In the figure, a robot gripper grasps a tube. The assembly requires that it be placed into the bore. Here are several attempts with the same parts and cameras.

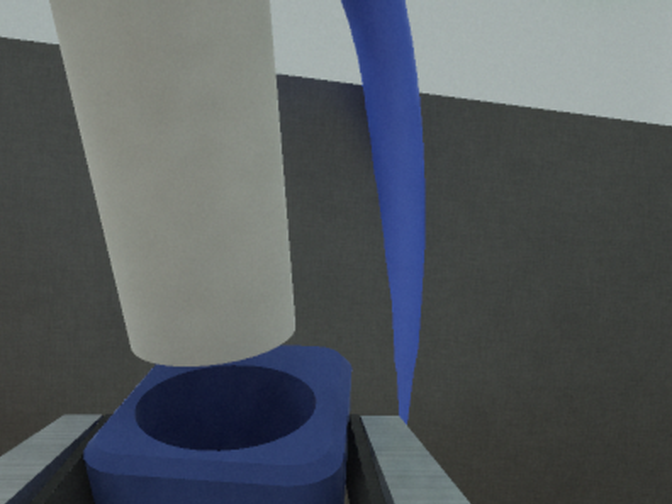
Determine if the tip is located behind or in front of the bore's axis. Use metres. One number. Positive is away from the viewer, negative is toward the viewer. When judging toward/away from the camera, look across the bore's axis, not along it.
0.0039
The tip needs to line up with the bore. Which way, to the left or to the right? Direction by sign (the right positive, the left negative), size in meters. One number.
0.0011
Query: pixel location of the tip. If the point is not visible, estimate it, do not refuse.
[214, 332]
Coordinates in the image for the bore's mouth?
[226, 401]

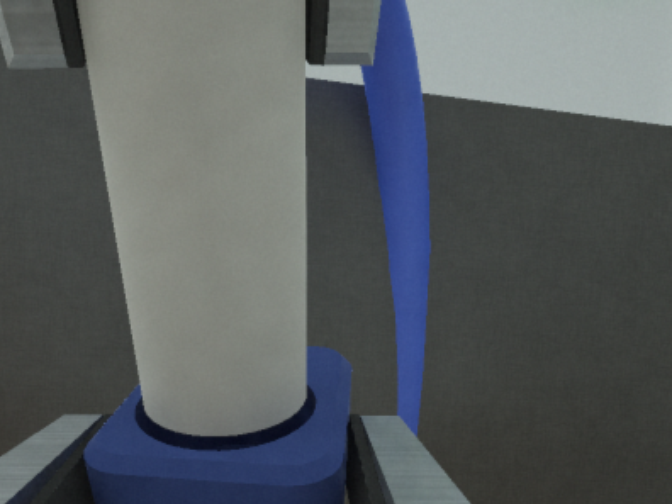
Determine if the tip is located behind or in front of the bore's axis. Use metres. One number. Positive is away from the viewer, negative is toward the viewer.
0.0000
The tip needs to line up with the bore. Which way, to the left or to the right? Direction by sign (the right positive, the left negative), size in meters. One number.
0.0000
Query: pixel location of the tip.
[225, 394]
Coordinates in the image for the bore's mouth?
[226, 401]

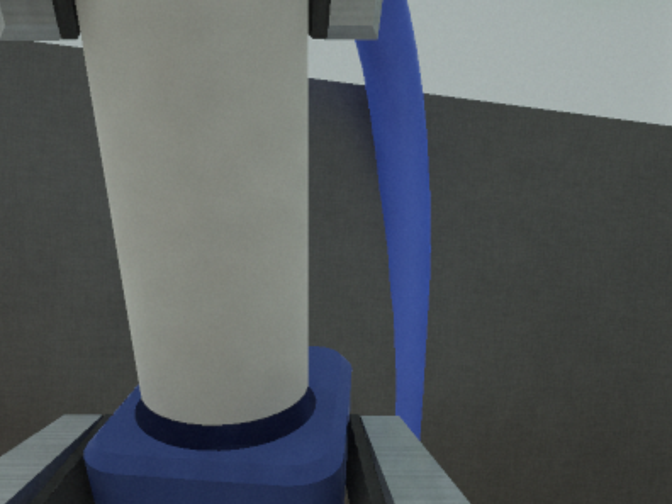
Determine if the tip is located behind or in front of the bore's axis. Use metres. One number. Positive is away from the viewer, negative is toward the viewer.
-0.0012
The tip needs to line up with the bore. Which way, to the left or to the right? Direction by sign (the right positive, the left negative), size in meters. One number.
-0.0001
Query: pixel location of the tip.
[225, 383]
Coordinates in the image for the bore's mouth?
[226, 401]

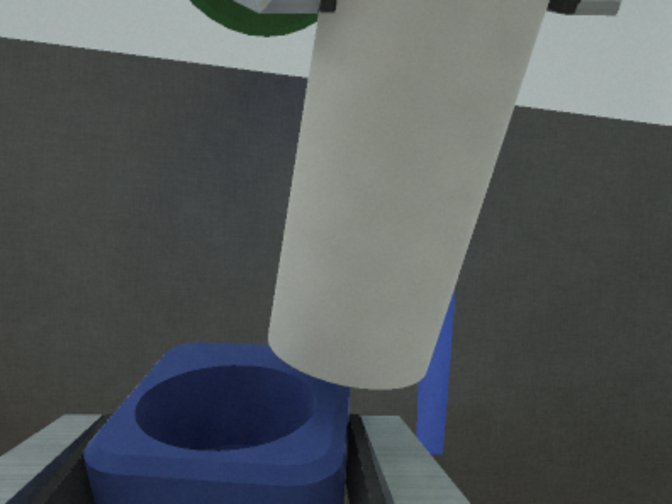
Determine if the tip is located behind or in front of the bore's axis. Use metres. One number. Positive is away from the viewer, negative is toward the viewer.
0.0036
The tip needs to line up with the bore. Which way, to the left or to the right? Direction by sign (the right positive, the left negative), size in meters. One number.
-0.0205
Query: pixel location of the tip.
[347, 349]
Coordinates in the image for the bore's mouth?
[226, 401]

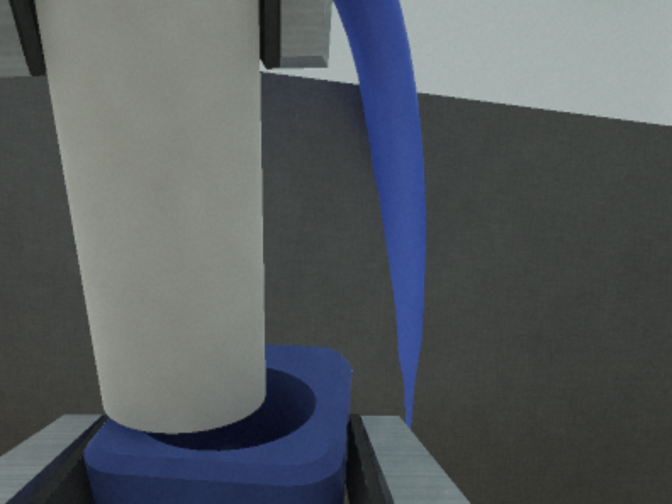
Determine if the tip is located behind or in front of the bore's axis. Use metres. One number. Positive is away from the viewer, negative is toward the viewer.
0.0022
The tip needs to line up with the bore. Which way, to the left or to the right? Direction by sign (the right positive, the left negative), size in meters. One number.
0.0066
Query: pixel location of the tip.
[186, 394]
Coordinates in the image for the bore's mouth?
[226, 401]

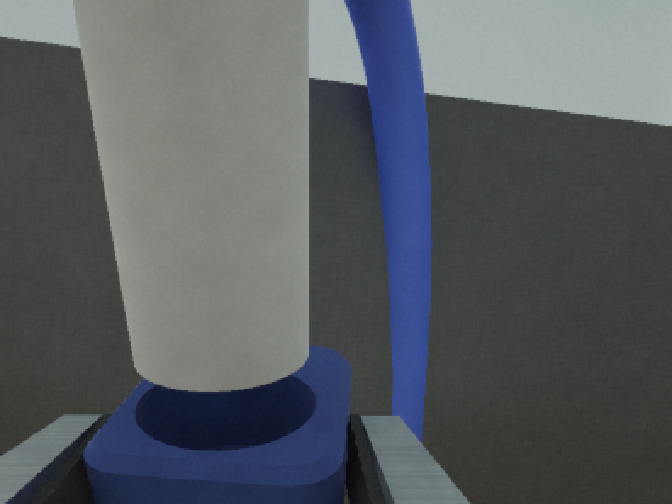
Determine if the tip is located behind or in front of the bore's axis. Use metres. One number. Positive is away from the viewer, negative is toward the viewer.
-0.0024
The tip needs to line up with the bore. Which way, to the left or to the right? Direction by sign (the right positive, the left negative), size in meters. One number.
0.0000
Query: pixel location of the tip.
[222, 352]
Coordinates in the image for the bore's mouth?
[226, 401]

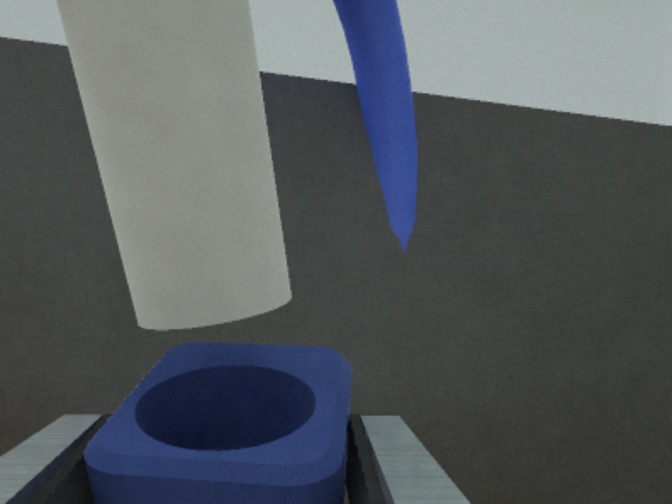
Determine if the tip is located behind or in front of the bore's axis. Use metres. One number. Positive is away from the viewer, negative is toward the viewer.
0.0113
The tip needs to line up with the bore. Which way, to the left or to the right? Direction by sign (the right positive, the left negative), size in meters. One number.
0.0005
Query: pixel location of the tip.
[215, 308]
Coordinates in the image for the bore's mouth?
[226, 401]

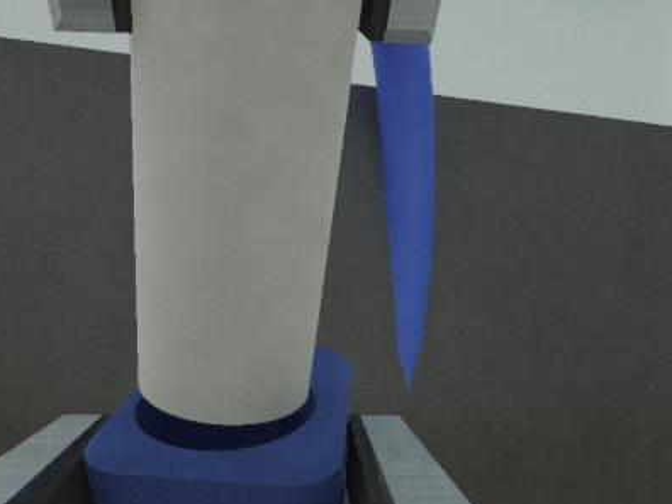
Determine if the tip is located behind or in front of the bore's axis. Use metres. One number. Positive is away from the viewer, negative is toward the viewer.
-0.0021
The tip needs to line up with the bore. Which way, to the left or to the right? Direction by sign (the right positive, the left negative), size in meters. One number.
0.0000
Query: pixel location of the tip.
[225, 383]
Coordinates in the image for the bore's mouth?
[226, 401]
